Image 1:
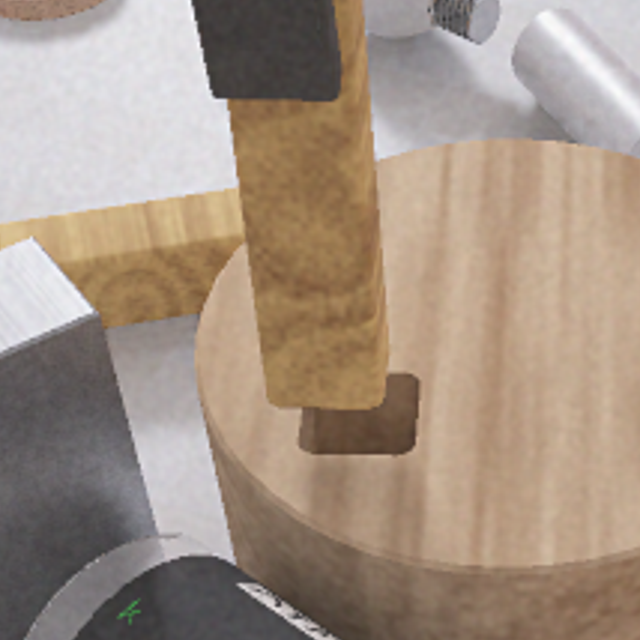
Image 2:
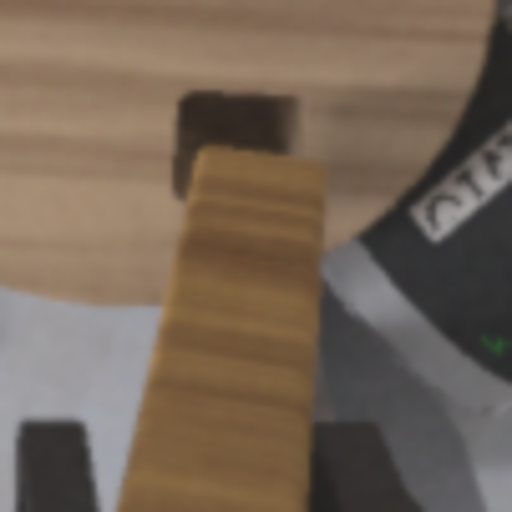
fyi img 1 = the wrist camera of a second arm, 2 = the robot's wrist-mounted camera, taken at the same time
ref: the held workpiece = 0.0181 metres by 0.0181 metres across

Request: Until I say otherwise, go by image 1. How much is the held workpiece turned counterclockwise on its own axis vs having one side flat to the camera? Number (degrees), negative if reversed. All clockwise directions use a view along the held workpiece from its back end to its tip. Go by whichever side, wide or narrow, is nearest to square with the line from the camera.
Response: -9

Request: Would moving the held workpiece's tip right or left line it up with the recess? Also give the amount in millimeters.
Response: right, 4 mm

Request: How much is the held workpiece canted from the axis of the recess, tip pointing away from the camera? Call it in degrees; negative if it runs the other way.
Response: -9
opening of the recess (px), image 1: [360, 412]
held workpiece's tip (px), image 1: [330, 378]
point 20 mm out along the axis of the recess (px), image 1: [348, 318]
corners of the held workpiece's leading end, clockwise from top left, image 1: [284, 348], [386, 349], [377, 409], [271, 407]
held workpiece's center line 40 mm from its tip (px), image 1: [305, 142]
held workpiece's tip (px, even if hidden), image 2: [258, 206]
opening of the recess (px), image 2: [239, 150]
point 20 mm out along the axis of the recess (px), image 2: [251, 221]
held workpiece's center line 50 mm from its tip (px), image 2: [226, 427]
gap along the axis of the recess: 10 mm
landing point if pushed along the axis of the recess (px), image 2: [252, 173]
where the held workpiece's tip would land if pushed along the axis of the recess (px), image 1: [336, 421]
